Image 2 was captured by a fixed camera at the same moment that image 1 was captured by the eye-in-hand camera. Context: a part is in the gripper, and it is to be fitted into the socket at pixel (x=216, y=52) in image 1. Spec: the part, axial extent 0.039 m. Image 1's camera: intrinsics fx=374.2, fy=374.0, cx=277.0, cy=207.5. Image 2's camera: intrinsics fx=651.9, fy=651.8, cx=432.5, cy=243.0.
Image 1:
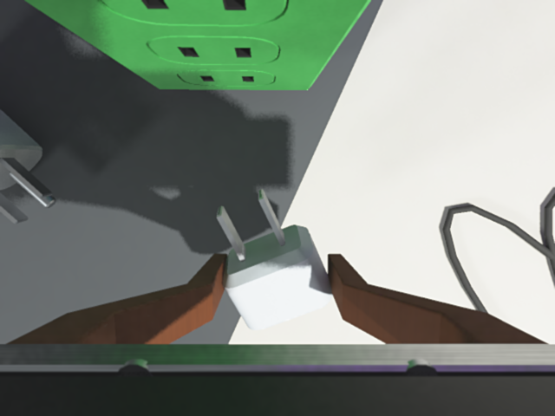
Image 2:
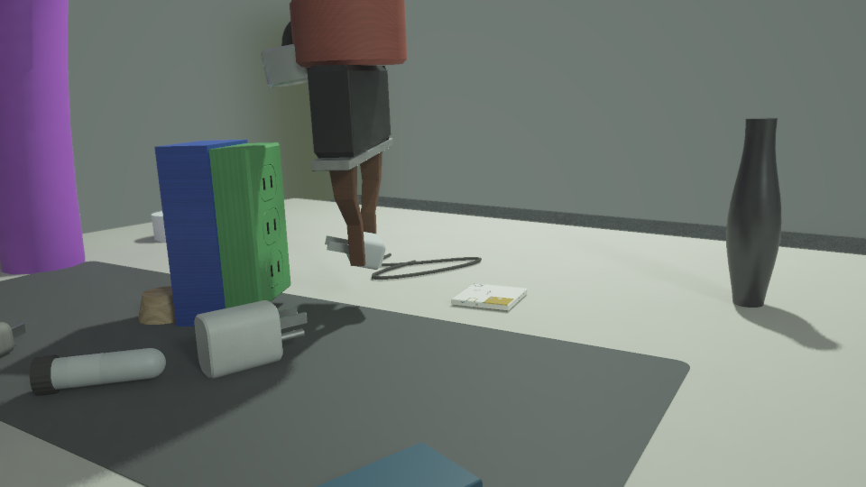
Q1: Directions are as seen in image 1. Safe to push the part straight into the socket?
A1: Not yet. Tilt the part's rear end 24.7° to the left and 15.2° toward the viewer, pivoting on its tip. Roll it 2.3° clockwise, as seen from its rear end. Shift the part 5 mm to the left and 12 mm toward the viewer. Then push it straight in.

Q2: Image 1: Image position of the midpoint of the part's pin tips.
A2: (239, 202)

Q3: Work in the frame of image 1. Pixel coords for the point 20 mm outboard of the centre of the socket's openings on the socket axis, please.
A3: (218, 139)

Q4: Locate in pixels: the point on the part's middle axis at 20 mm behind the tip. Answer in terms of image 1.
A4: (267, 257)

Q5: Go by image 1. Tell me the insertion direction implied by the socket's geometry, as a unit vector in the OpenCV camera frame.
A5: [0.00, -0.99, -0.14]

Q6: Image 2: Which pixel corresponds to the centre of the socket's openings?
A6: (271, 226)

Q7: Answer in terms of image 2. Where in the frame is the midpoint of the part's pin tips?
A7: (326, 242)

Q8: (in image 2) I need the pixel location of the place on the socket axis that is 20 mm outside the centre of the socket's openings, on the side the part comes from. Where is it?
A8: (299, 226)

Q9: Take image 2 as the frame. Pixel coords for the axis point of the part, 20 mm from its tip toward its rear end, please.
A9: (354, 247)

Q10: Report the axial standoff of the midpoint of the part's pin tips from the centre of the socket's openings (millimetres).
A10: 37

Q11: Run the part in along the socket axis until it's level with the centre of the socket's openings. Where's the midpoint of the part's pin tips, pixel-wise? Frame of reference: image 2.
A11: (275, 242)

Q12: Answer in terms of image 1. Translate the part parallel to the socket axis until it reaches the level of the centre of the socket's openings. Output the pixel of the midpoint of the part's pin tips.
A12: (237, 65)

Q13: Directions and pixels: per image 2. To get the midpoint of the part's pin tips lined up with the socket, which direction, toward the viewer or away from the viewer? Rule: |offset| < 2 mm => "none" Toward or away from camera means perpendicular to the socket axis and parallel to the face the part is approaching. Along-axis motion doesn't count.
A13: Toward

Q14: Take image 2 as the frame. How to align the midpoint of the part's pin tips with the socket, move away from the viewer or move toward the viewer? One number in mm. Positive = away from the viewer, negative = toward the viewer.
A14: -7
